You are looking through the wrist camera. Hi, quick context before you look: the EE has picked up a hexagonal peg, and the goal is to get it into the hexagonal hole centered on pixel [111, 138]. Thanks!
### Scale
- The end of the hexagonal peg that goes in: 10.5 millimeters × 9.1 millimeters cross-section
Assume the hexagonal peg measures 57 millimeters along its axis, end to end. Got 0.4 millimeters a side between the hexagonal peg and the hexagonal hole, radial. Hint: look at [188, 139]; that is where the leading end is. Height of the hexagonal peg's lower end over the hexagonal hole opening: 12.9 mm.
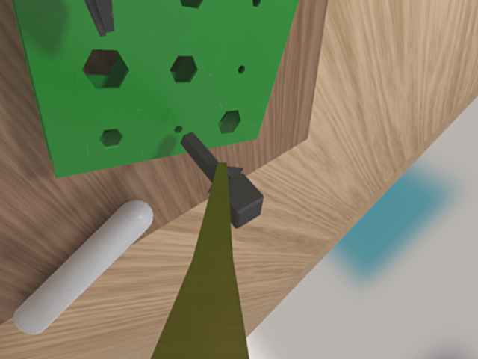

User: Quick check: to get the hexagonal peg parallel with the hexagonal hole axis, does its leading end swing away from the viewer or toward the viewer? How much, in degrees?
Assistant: 5° away
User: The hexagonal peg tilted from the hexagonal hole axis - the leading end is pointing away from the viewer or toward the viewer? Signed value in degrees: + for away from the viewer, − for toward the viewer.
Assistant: -5
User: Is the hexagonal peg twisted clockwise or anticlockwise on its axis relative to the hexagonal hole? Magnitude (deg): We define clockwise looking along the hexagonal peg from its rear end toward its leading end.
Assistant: 16° anticlockwise
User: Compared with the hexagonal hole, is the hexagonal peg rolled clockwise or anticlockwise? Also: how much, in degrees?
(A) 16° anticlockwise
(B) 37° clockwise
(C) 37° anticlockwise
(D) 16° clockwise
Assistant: A
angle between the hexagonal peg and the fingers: 36°
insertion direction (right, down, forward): [-0.58, -0.60, 0.55]
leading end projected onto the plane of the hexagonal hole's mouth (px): [178, 127]
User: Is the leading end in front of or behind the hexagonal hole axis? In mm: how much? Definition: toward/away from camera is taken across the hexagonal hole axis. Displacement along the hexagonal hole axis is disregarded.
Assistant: 19 mm behind
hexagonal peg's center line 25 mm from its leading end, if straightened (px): [212, 165]
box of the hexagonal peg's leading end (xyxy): [180, 132, 196, 146]
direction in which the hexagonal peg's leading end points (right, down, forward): [-0.58, -0.66, 0.49]
